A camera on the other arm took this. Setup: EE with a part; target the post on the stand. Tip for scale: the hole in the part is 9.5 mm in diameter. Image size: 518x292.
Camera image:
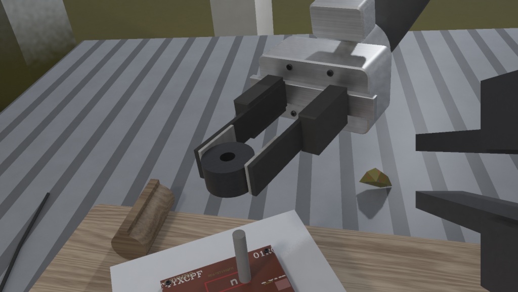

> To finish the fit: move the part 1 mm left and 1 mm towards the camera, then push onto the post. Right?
No. Swing the part's top 2 degrees right and 2 degrees towards the camera, pivoting on its leading end. Then make that move, and guide it straight on.
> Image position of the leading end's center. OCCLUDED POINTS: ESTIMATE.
[232, 181]
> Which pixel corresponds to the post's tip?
[238, 234]
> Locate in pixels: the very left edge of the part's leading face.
[206, 185]
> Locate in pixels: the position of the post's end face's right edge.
[245, 233]
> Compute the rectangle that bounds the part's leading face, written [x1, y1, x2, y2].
[206, 165, 258, 198]
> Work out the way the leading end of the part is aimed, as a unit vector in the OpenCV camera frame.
[0.12, 0.83, 0.54]
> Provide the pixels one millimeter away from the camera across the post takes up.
1.1
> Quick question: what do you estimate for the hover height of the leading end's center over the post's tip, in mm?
46
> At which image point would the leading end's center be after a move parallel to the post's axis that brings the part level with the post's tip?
[239, 233]
